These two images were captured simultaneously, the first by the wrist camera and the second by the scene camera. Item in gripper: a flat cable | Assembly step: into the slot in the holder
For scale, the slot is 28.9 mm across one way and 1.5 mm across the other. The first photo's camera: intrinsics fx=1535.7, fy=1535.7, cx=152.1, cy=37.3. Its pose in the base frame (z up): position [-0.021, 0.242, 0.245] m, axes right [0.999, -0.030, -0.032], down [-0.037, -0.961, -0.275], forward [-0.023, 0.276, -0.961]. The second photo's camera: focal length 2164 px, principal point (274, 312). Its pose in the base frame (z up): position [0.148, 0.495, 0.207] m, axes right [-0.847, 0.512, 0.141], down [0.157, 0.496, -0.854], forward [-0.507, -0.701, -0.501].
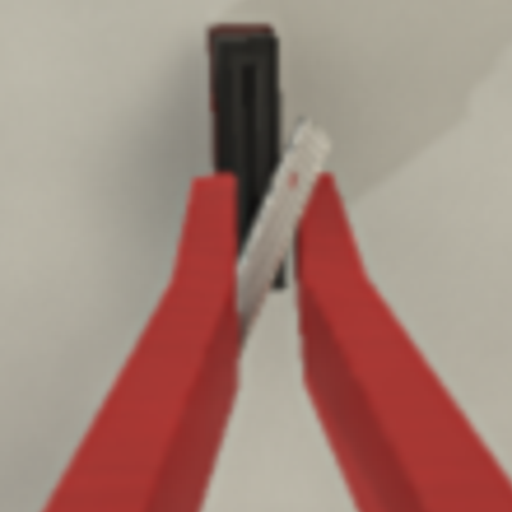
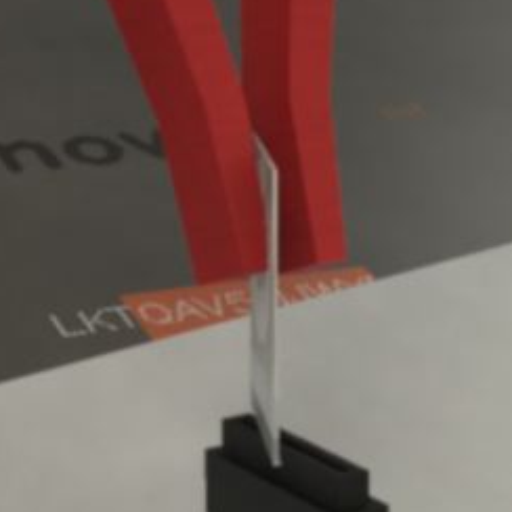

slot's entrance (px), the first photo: (253, 168)
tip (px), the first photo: (264, 208)
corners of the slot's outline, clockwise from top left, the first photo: (243, 66), (254, 65), (262, 270), (251, 271)
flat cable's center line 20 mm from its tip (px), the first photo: (271, 228)
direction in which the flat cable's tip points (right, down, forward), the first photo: [0.03, -0.01, 1.00]
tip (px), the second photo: (264, 433)
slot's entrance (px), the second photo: (292, 443)
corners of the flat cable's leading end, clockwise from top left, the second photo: (250, 403), (256, 403), (279, 464), (273, 464)
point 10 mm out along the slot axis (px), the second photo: (291, 378)
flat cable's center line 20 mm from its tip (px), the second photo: (263, 303)
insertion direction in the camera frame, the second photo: [0.02, 0.96, 0.26]
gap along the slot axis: 0.4 mm
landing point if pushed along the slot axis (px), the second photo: (264, 435)
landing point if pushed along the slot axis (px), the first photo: (263, 208)

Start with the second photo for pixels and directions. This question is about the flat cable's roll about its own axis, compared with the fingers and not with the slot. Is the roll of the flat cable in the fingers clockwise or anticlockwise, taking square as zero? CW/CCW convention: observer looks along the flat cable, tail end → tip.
clockwise

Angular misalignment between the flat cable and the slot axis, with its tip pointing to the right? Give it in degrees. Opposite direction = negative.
-0.8

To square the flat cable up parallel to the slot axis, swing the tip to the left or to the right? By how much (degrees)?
right, 0.8 degrees

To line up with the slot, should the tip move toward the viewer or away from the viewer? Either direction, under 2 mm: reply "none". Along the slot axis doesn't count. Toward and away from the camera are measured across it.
toward

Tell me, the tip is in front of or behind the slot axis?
behind

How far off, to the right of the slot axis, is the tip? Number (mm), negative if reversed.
-4.1

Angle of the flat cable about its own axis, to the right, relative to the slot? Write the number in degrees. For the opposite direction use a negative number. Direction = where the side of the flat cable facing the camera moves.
-24.8

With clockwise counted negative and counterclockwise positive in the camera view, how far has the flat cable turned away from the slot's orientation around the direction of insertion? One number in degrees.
-24.8°

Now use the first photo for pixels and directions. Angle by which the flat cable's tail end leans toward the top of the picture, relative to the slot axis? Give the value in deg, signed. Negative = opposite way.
+1.0
